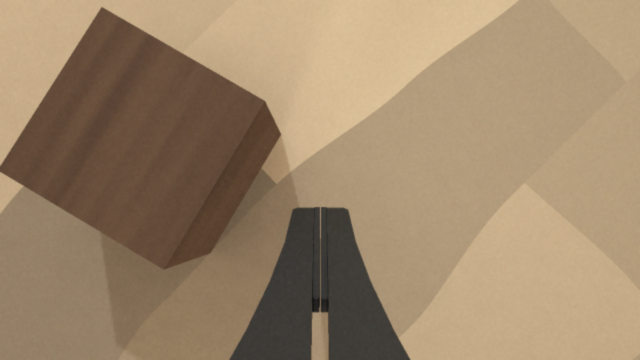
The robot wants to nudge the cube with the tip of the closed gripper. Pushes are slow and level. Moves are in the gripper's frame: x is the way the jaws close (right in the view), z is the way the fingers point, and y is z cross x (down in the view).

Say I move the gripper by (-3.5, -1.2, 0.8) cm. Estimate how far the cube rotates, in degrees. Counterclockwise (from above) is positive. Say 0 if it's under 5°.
0

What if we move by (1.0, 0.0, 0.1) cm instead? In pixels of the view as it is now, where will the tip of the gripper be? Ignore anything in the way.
(354, 211)

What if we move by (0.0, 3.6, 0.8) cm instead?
(320, 285)

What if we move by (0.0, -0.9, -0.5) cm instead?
(320, 194)

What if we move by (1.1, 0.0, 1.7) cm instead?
(354, 184)
